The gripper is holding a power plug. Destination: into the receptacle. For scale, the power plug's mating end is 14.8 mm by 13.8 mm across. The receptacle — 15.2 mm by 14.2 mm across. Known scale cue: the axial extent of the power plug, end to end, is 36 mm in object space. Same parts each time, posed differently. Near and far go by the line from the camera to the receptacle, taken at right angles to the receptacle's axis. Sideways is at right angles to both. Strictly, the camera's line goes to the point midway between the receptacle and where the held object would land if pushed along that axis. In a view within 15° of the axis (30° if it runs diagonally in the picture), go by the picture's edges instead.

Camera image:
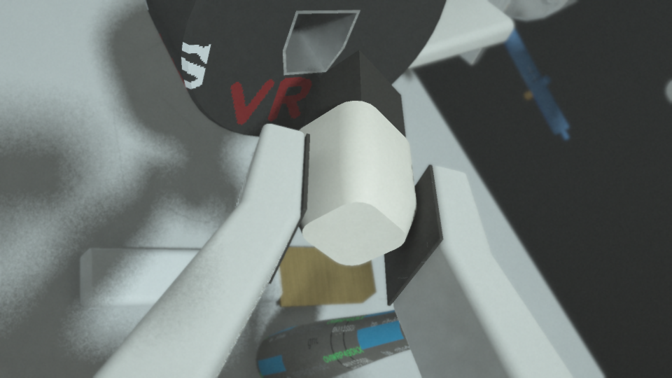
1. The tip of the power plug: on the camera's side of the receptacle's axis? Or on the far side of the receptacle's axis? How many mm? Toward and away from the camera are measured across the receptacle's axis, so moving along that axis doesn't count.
Camera's side, 0.1 mm

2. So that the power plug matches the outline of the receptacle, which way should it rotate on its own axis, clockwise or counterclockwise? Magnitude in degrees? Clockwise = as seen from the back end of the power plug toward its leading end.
Counterclockwise, 32°

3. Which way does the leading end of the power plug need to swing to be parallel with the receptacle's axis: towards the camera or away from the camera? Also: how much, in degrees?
Towards, 21°

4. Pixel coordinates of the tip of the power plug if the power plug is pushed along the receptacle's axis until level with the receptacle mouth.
(317, 42)

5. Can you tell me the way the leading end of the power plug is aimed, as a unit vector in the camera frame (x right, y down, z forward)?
[0.00, -0.75, 0.67]

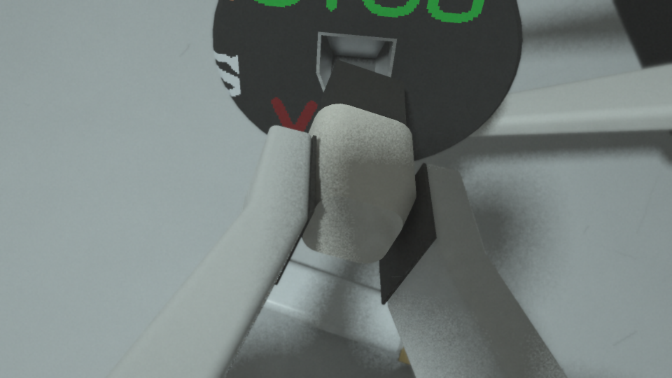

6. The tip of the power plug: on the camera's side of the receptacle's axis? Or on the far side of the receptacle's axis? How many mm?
Far side, 2.5 mm

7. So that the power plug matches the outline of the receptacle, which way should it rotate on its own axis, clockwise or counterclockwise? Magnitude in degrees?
Counterclockwise, 16°

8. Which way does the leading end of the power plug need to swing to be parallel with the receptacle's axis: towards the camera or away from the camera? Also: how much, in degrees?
Towards, 5°

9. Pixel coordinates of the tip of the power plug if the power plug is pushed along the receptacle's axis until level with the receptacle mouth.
(358, 79)

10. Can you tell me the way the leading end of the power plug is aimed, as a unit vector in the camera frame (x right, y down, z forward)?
[0.05, -0.69, 0.72]

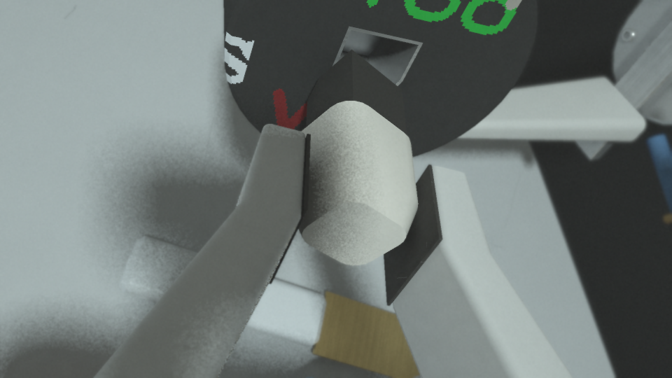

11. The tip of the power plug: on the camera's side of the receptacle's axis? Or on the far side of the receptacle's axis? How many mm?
Far side, 1.5 mm

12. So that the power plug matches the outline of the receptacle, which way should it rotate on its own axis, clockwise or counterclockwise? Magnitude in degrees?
Counterclockwise, 24°

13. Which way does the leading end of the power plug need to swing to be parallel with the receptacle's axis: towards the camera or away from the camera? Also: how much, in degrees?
Towards, 4°

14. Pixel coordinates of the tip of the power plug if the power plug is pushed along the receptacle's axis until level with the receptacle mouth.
(348, 79)

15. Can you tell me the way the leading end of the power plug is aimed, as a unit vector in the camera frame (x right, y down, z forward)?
[0.00, -0.75, 0.67]
